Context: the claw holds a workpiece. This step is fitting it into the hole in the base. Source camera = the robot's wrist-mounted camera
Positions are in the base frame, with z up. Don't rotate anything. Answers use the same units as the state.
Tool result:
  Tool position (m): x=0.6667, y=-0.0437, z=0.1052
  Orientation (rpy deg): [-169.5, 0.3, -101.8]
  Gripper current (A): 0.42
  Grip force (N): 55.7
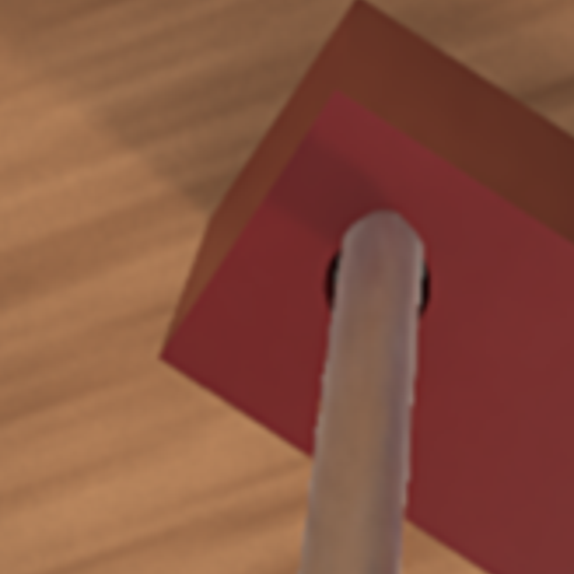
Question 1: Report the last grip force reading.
55.7 N
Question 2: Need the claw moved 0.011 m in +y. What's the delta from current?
x=0.0000, y=0.0110, z=0.0000
